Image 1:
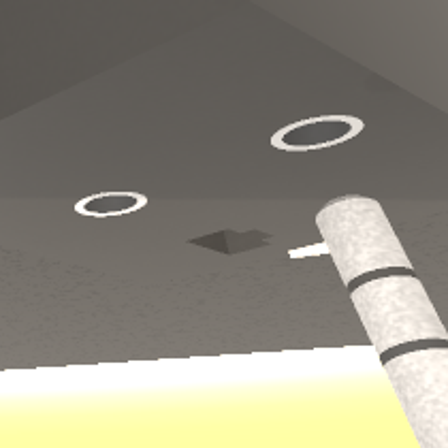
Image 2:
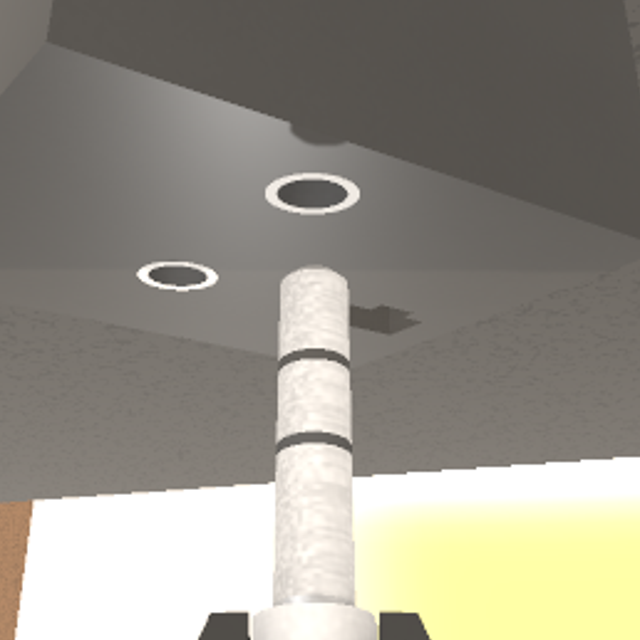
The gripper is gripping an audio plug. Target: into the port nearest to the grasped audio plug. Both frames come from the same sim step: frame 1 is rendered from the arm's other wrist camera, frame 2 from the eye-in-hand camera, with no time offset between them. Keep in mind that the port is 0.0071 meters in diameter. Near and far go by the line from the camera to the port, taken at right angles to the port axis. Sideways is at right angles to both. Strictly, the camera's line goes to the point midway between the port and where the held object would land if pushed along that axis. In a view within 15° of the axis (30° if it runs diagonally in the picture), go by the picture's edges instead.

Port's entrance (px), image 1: (316, 133)
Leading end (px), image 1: (343, 205)
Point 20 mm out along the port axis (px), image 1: (375, 308)
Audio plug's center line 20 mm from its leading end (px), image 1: (433, 387)
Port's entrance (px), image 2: (312, 194)
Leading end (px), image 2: (314, 277)
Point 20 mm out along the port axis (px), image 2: (311, 396)
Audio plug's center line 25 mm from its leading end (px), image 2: (314, 551)
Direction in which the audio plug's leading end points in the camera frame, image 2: [0.00, -0.75, 0.66]
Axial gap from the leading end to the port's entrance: 8.8 mm
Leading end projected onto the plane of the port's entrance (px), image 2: (314, 193)
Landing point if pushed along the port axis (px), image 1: (318, 132)
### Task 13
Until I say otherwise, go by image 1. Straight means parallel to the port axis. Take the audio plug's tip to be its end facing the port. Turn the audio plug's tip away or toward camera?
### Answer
toward
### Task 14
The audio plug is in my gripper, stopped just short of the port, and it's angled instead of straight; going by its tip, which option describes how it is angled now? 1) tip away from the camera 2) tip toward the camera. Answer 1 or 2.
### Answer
1
